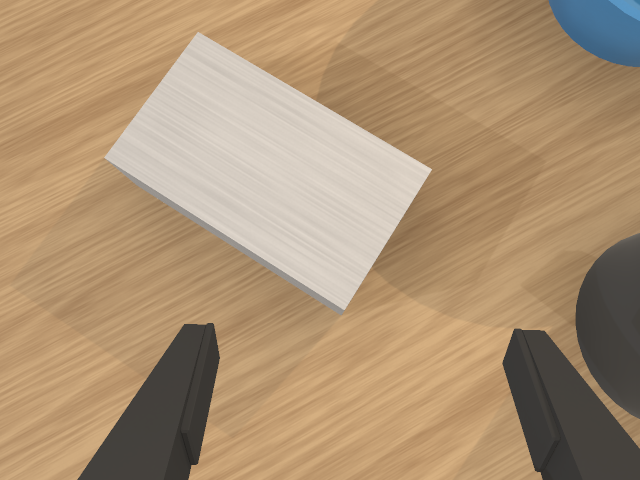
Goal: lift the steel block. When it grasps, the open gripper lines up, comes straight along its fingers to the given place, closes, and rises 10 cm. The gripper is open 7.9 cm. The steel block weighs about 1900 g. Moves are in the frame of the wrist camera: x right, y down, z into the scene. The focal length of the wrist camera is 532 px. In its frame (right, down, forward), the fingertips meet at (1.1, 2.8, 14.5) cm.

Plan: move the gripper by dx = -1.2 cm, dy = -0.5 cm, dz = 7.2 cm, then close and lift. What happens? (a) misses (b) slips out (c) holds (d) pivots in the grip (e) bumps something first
b

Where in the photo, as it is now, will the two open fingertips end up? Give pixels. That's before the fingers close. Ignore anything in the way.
(220, 295) and (414, 299)

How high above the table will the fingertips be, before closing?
0.9 cm
